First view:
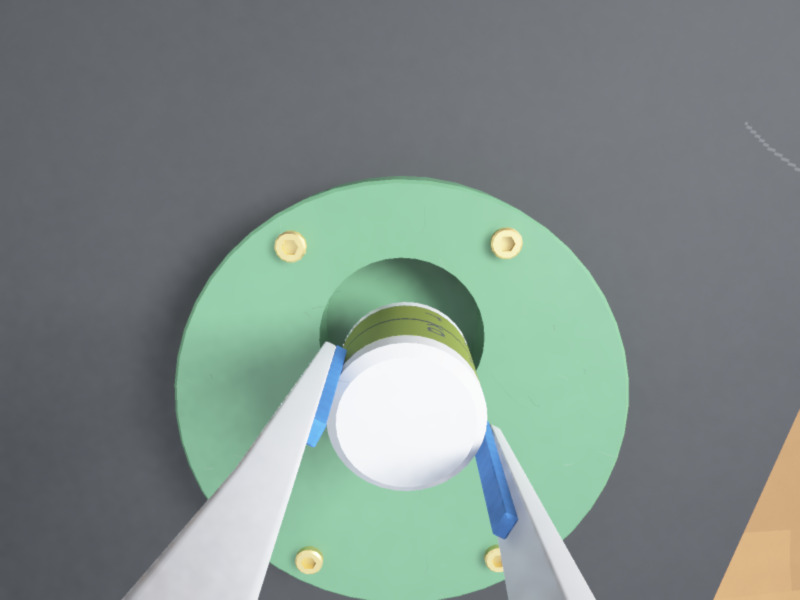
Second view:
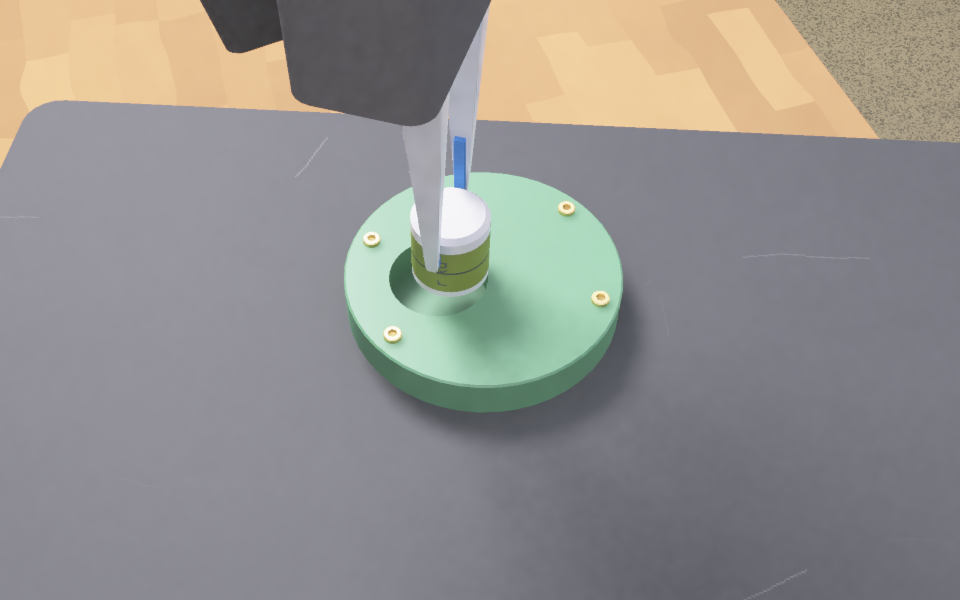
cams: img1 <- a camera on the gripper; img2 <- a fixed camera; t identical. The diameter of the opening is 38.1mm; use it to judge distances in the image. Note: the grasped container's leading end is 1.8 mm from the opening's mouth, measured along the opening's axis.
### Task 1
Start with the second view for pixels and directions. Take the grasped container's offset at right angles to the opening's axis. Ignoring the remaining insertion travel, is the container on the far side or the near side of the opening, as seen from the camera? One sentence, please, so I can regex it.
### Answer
It is on the far side.
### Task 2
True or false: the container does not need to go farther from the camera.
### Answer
True
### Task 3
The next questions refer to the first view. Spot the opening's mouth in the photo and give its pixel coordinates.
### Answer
(401, 339)
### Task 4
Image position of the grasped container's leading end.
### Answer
(405, 361)
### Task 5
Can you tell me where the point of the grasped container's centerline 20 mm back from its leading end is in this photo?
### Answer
(405, 396)
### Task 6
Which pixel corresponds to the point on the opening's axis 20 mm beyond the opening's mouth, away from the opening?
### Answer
(401, 369)
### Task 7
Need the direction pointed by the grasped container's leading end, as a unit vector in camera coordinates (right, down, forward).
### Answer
[0.00, -0.25, 0.97]
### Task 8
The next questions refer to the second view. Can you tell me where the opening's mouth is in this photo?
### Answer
(438, 276)
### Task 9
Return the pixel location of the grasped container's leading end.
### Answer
(450, 270)
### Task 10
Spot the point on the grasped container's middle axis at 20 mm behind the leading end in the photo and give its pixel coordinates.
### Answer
(450, 235)
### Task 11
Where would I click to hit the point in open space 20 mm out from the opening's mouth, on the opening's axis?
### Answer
(437, 242)
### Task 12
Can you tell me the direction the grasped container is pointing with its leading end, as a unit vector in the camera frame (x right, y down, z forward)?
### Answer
[-0.03, 0.63, 0.78]
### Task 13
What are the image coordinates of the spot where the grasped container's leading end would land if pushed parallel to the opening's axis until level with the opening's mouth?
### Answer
(450, 273)
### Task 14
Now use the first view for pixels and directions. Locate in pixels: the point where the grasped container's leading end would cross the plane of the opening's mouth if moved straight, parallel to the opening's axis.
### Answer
(405, 359)
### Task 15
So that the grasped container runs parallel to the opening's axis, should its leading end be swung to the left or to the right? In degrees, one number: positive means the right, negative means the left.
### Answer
0
